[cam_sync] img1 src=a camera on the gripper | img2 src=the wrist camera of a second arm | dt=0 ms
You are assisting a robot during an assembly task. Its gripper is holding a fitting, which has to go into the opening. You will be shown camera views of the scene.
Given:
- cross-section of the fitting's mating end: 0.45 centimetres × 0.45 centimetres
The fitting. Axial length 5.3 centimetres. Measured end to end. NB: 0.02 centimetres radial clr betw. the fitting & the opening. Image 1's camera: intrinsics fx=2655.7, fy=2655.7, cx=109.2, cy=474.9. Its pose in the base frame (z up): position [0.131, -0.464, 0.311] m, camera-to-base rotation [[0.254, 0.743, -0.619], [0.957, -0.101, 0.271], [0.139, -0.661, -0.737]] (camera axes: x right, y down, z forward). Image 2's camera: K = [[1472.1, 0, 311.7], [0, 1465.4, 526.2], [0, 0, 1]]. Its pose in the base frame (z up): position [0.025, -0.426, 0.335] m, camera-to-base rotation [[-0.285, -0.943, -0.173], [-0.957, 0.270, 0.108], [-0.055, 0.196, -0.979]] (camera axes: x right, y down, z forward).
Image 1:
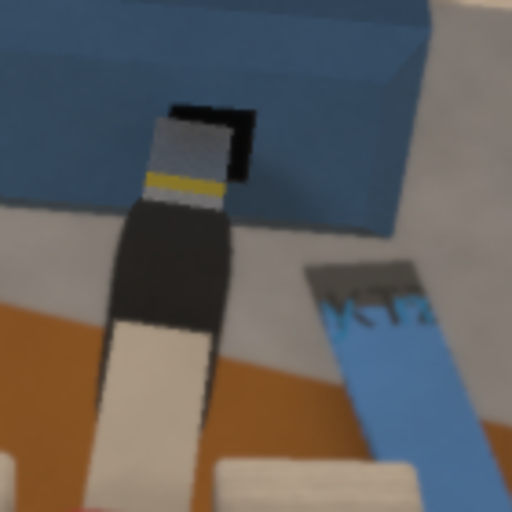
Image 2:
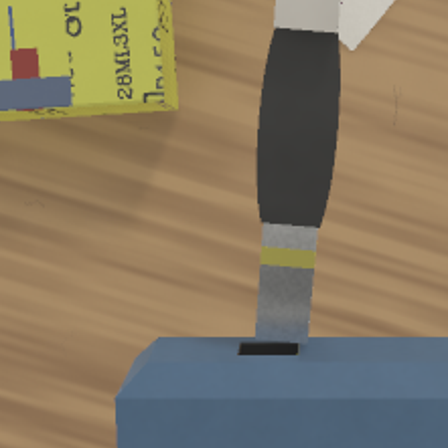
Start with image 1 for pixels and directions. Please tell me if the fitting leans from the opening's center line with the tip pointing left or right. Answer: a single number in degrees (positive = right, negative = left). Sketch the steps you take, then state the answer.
Tip at (189, 153)
30 mm back along its center line: (144, 455)
If it were straight, that would be at (192, 474)
The difference has a component of 47.8 px left
At about 19.57 px/mm, that's 47.8 / 19.57 = 2.4 mm
Its back end leans asin(2.4 / 30) = 5° that way, so its tip points right
Final answer: 5
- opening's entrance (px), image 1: (208, 144)
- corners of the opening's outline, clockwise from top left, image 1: (172, 105), (255, 112), (244, 181), (163, 175)
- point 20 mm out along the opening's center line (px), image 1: (212, 344)
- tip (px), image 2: (282, 335)
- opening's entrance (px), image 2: (268, 348)
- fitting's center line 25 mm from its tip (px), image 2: (306, 34)
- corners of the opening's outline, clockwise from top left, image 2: (241, 342), (297, 342), (297, 354), (239, 354)
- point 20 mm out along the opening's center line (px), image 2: (266, 110)
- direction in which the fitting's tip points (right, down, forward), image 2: [-0.09, 0.93, 0.36]
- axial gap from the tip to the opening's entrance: 1.1 mm
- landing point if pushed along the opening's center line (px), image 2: (282, 348)
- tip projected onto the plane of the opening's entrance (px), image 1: (189, 143)
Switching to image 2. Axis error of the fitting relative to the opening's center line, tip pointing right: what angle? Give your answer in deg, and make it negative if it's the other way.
-5
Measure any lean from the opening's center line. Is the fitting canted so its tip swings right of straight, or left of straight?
Left
